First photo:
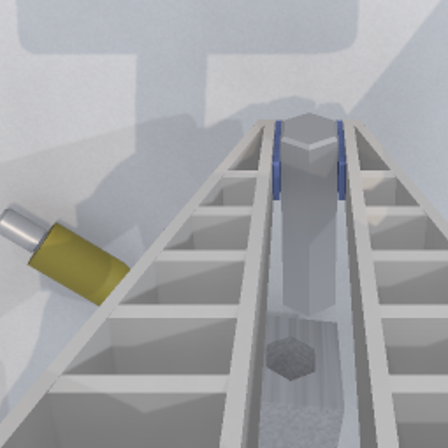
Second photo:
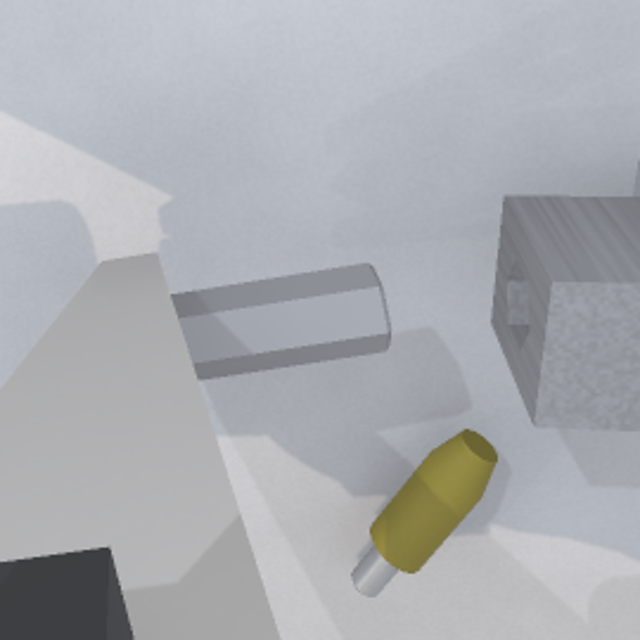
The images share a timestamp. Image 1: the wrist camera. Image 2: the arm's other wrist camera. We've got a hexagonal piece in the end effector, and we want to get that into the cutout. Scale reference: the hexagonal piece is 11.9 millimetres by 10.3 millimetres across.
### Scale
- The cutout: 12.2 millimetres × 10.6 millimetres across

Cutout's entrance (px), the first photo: (290, 357)
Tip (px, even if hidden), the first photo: (309, 295)
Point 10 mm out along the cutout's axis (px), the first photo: (297, 318)
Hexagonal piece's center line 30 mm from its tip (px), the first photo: (309, 171)
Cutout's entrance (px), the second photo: (517, 304)
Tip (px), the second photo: (381, 306)
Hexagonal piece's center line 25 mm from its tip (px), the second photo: (199, 334)
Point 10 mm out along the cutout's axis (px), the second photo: (442, 302)
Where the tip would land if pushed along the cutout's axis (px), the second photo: (525, 310)
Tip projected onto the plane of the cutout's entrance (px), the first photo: (296, 370)
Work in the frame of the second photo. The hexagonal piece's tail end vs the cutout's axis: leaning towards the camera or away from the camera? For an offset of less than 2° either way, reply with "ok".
ok
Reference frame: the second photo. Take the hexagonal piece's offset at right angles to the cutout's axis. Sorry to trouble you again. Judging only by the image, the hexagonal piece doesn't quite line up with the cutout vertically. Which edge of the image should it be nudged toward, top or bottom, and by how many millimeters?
Top, 1 mm
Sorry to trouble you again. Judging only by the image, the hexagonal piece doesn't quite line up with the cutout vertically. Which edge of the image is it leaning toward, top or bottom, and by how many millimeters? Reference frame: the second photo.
Bottom, 1 mm
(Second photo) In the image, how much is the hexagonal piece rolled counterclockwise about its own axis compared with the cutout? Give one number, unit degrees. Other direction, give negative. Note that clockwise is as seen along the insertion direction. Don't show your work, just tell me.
-1
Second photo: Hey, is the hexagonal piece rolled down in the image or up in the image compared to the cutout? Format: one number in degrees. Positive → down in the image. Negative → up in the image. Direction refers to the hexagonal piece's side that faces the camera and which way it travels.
1
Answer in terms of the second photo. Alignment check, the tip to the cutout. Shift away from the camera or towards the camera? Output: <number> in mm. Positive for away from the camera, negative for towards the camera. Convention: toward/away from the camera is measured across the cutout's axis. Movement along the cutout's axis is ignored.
3
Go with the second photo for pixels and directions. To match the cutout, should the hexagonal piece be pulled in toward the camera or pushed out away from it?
Pushed out
